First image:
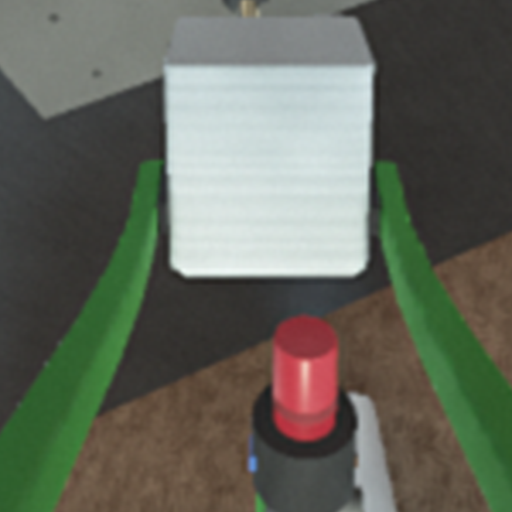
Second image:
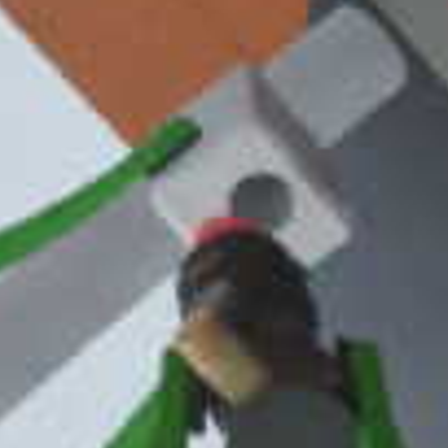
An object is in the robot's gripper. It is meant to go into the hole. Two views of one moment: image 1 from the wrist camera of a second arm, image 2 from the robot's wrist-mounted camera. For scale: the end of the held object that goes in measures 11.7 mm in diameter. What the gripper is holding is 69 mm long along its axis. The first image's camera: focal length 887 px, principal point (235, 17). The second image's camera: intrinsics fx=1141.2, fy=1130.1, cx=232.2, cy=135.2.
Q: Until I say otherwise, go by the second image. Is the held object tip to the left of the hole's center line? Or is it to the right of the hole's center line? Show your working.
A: Tip at (224, 244), hole at (262, 204)
Gap along the axis ≈ 18.8 mm
Pushed straight in, it lands at (220, 202)
Its miss has a component of 41.9 px to the left
Scale that way ≈ 5.15 px/mm
Offset = 41.9 / 5.15 = 8.1 mm
So: Left
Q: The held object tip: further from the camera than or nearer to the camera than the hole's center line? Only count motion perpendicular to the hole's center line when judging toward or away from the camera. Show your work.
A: The second image: tip at (224, 244), hole at (262, 204)
The first image: tip at (305, 337), hole at (274, 229)
Let g be the gap along the axis, d the offset away from the second image's camera, and s the offset to the right in the second image
s ≈ -8.1 mm
In the second image it looks 5.9 mm out along the axis: 0.41 g + 0.91 d + 0.04 s = 5.9
In the first image it looks 19.3 mm out along the axis: 0.87 g + 0.27 d - 0.42 s = 19.3
Solving: g = 18.8 mm, d = -1.6 mm
So: Nearer
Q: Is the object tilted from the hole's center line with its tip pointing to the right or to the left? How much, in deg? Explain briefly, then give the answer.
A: Tip at (224, 244)
50 mm back along its center line: (268, 376)
If it were straight, that would be at (238, 401)
The difference has a component of 32.5 px to the right
At about 7.29 px/mm, that's 32.5 / 7.29 = 4.5 mm
Its tail end leans asin(4.5 / 50) = 5° that way, so its tip points to the left
So: Left, 5 deg
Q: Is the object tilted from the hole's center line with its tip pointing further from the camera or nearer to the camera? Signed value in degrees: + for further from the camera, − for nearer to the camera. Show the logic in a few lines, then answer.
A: Tip at (224, 244)
50 mm back along its center line: (268, 376)
If it were straight, that would be at (238, 401)
The difference has a component of 19.5 px nearer to the camera
At about 6.2 px/mm, that's 19.5 / 6.2 = 3.1 mm
Its tail end leans asin(3.1 / 50) = 4° that way, so its tip points further from the camera
So: 4
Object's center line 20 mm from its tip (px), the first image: (304, 418)
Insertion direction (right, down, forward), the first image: [-0.01, -0.96, -0.28]
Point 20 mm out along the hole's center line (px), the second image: (270, 248)
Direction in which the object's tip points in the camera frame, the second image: [-0.13, -0.27, 0.95]
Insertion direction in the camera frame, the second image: [-0.05, -0.35, 0.94]
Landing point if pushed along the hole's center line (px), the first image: (307, 246)
